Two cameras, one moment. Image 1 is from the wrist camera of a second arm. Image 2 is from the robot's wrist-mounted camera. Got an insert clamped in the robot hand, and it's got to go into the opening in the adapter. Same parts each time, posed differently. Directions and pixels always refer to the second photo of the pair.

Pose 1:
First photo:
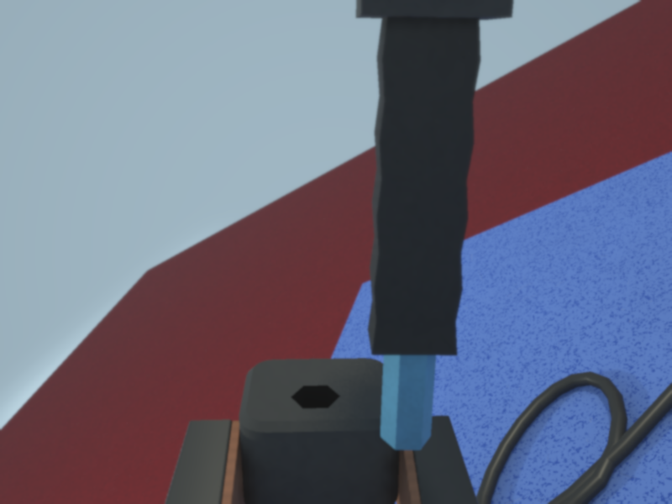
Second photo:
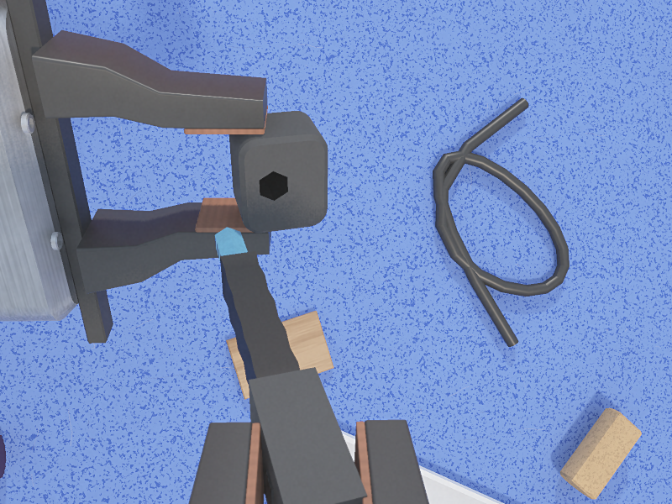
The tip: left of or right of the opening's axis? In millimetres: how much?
Left, 15.9 mm
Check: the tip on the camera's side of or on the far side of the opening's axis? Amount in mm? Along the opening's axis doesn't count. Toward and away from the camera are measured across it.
Far side, 10.4 mm
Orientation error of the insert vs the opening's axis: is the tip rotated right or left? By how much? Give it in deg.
Left, 1°
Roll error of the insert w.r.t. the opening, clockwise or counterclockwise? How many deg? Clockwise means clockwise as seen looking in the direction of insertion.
Clockwise, 1°
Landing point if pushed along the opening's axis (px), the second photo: [227, 238]

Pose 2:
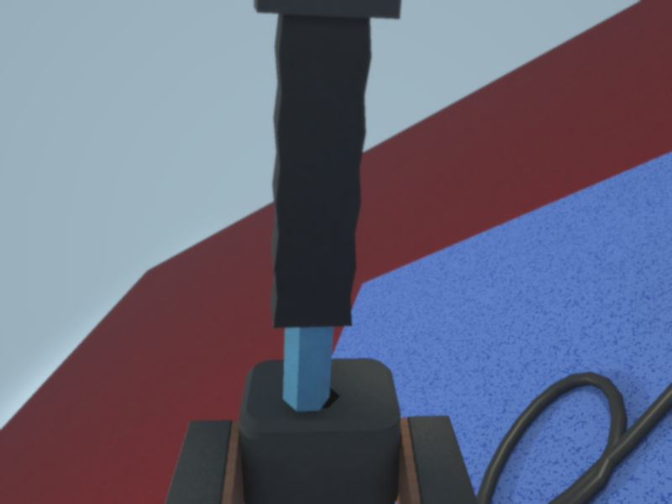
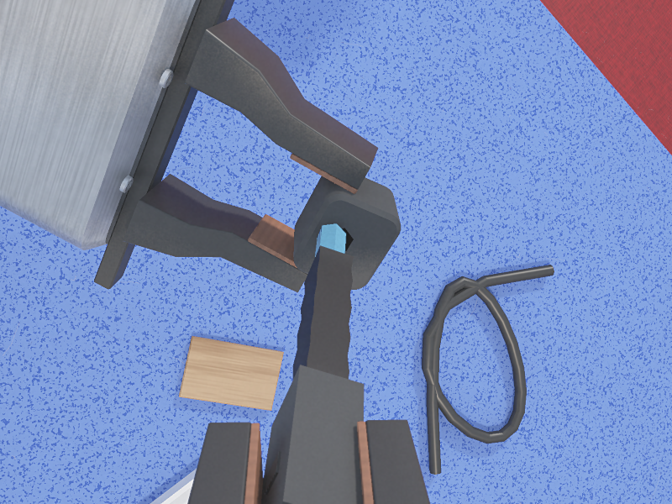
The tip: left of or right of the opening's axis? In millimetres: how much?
Left, 1.6 mm
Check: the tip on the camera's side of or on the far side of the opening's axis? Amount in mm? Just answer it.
Camera's side, 2.7 mm
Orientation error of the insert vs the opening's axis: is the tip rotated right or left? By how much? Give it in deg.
Right, 5°
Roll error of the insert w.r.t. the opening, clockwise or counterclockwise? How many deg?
Counterclockwise, 7°
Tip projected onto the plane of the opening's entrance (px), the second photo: [331, 232]

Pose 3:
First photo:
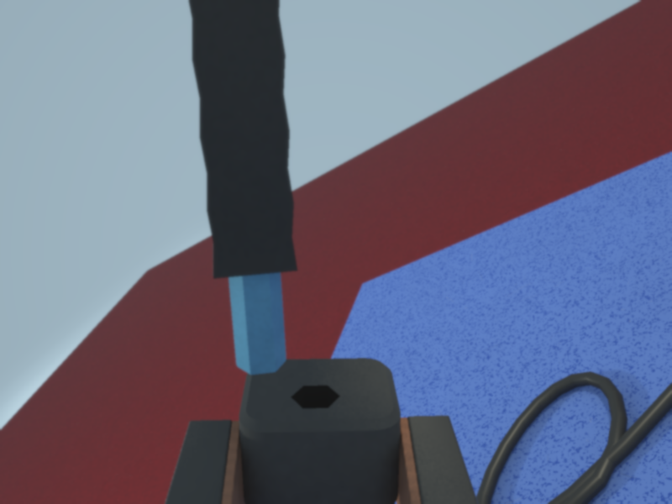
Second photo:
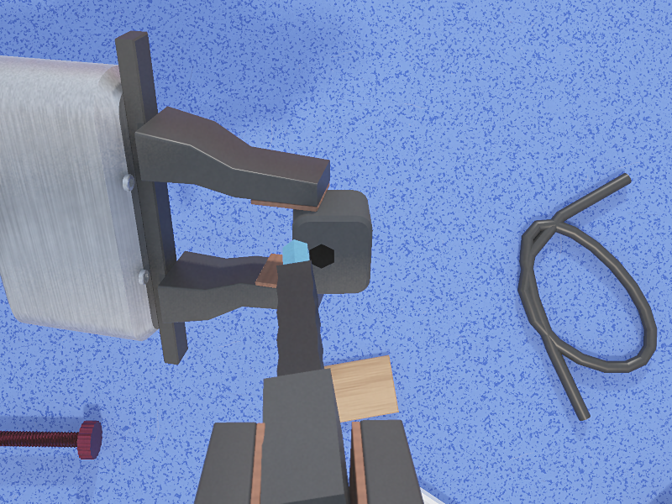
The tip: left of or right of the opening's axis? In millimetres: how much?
Left, 7.2 mm
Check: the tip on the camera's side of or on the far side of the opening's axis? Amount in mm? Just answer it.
Camera's side, 8.4 mm
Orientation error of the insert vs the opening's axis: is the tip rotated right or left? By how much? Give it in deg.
Left, 2°
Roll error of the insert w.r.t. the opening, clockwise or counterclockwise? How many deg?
Counterclockwise, 9°
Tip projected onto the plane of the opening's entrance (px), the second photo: [296, 232]

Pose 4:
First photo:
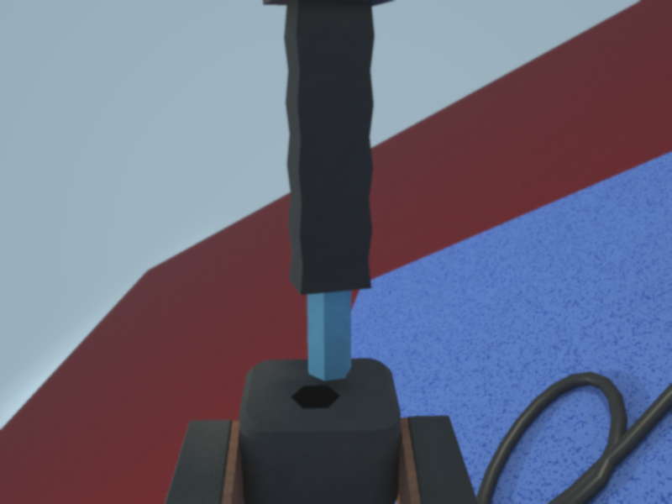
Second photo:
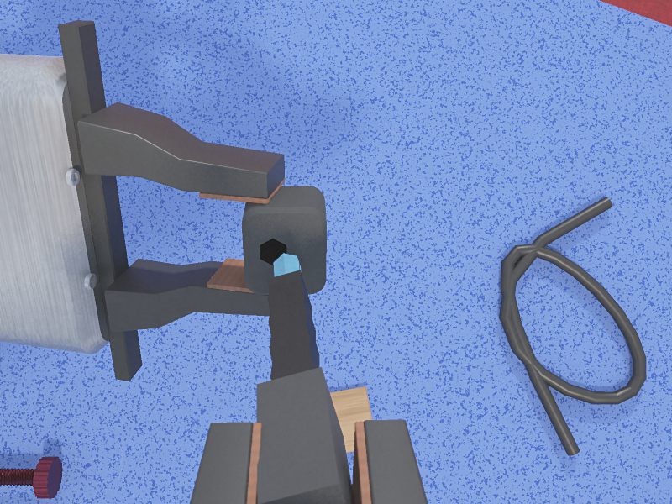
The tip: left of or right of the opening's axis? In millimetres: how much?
Right, 4.1 mm
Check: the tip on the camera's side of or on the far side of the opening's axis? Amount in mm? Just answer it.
Far side, 2.2 mm
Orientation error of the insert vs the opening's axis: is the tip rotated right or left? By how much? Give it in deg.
Left, 4°
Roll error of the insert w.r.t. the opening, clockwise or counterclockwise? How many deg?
Counterclockwise, 14°
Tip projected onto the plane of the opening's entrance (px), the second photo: [287, 260]

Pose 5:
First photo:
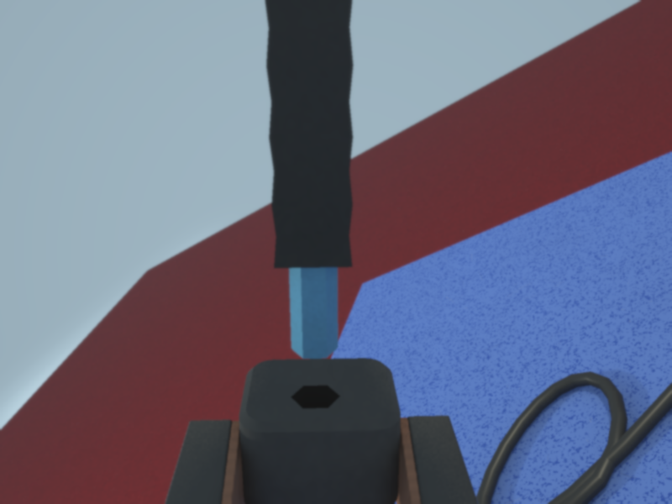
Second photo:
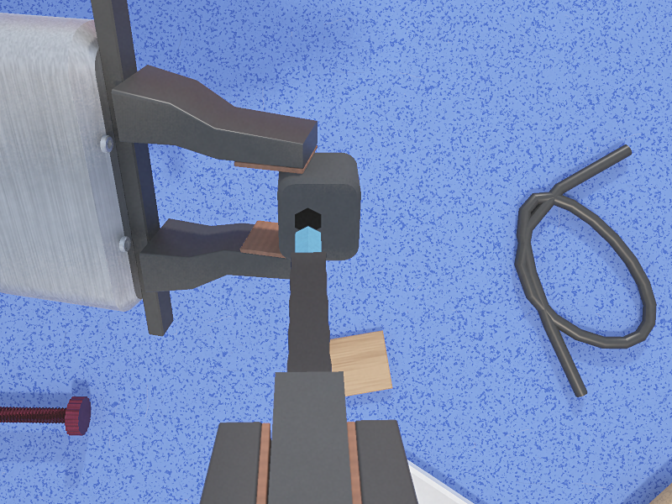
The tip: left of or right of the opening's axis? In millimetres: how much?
0.0 mm
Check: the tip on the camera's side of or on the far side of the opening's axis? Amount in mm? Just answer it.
0.0 mm
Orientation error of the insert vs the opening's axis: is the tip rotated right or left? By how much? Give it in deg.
0°
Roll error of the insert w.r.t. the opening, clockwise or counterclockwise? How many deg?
0°
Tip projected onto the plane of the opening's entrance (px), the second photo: [308, 221]

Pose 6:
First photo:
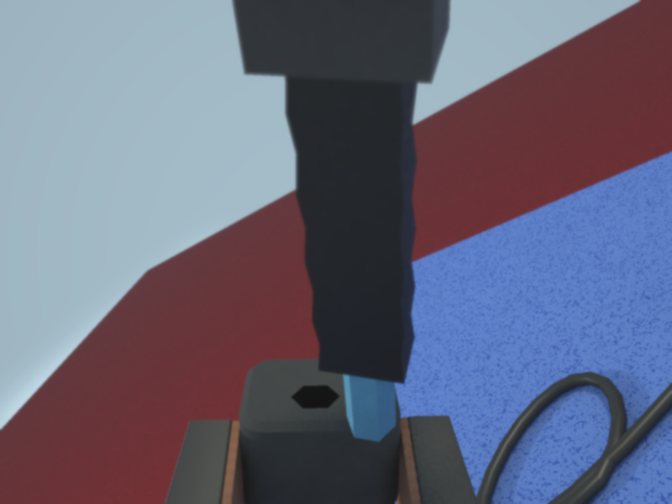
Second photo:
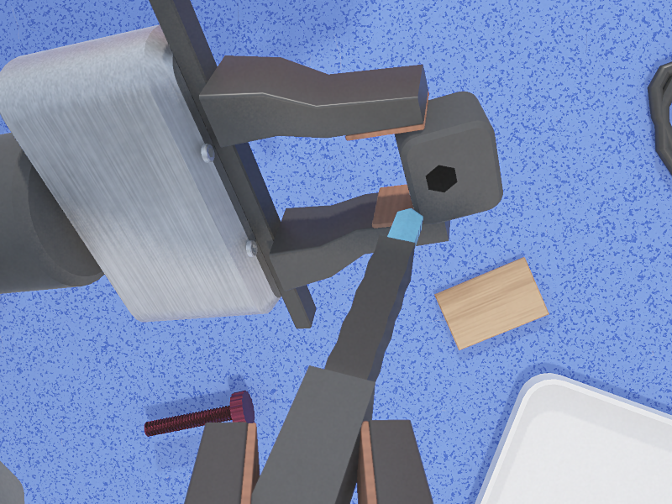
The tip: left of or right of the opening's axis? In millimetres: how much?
Left, 10.7 mm
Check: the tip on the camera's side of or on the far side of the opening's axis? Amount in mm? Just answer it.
Far side, 8.3 mm
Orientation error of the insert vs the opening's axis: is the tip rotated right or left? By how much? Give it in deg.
Right, 20°
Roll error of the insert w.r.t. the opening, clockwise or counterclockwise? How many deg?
Clockwise, 17°
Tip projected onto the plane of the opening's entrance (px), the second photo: [409, 216]
